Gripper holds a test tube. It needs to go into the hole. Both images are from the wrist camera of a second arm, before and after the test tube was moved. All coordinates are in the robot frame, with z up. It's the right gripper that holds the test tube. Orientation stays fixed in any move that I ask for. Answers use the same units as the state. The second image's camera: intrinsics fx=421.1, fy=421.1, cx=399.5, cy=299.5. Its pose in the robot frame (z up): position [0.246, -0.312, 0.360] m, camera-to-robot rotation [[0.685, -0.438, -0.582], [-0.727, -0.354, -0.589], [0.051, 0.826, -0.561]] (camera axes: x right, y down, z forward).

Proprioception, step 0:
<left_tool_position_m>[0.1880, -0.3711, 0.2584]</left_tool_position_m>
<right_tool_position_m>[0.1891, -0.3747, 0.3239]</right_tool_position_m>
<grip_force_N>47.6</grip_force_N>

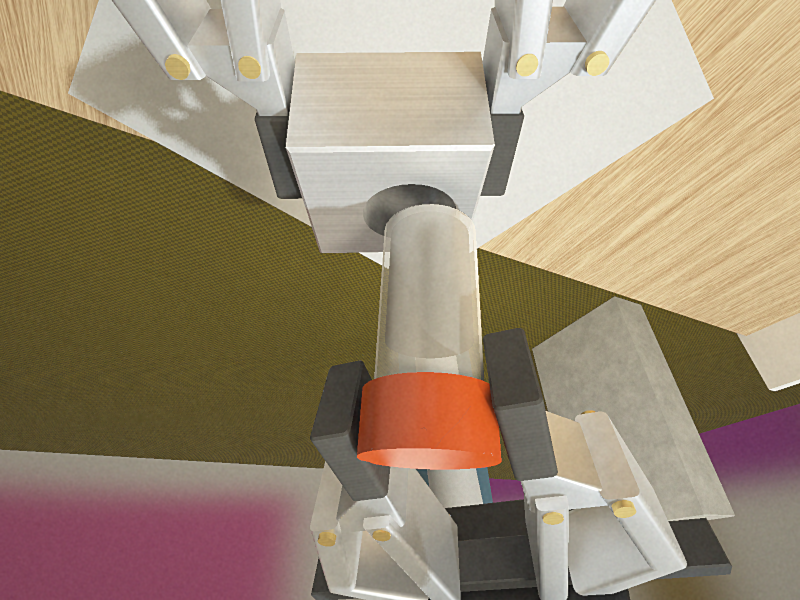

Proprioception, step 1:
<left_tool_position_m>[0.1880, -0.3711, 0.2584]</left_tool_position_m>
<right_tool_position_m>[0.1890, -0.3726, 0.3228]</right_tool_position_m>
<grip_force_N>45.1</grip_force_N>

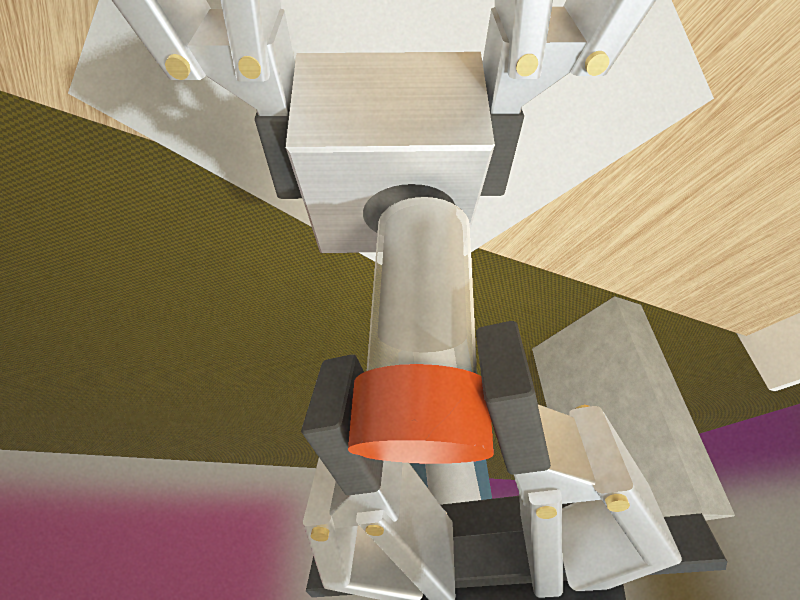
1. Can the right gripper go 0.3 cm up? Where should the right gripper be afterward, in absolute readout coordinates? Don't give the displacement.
[0.1890, -0.3726, 0.3258]
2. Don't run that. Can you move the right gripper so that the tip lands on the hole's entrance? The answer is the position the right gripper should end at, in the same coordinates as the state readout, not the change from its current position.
[0.1865, -0.3701, 0.3184]
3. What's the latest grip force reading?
45.1 N
